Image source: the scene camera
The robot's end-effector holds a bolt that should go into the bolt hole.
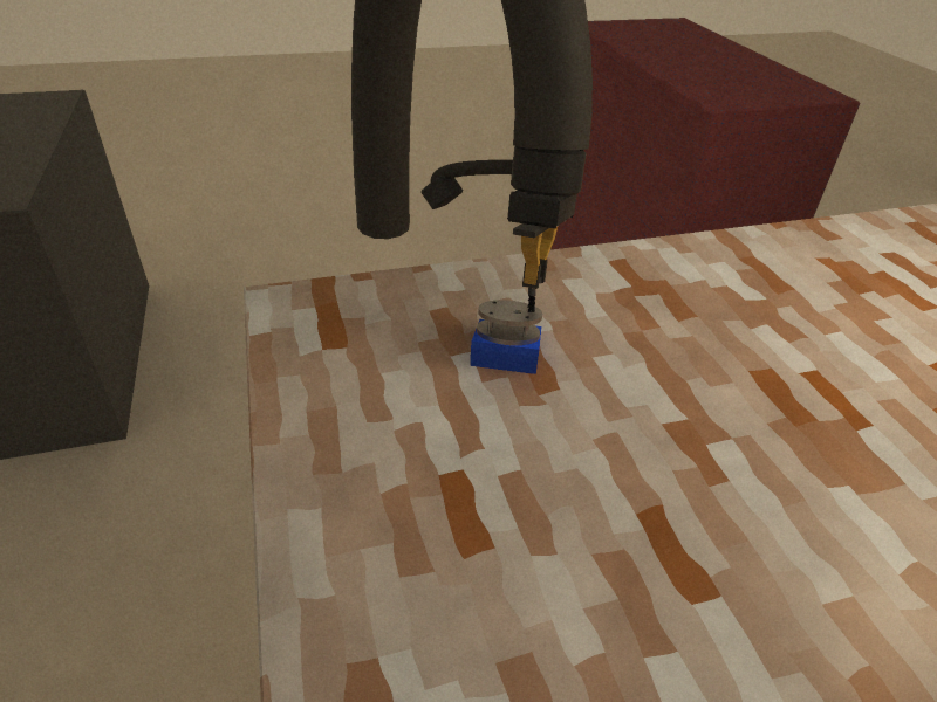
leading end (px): (531, 312)
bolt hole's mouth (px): (517, 311)
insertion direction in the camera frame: [-0.08, 0.92, 0.38]
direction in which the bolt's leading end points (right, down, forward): [-0.01, 0.99, 0.15]
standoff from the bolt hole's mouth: 1.1 mm
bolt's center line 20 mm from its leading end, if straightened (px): (533, 293)
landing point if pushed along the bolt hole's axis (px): (531, 313)
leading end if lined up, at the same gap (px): (517, 310)
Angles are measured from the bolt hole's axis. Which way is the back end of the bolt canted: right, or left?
It's canted left.
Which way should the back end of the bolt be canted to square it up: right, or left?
It should be canted right.
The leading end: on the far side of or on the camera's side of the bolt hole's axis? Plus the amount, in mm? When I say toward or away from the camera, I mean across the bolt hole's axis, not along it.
Can't tell exactly from this view: probably between 4.0 mm to the camera's side and 12.0 mm to the far side. I'd look again from closer, or from another side.
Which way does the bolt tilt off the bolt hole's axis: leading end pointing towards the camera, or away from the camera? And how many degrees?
Hard to tell from this view: somewhere between 27 degrees towards and 9 degrees away. A closer look or another angle would help.
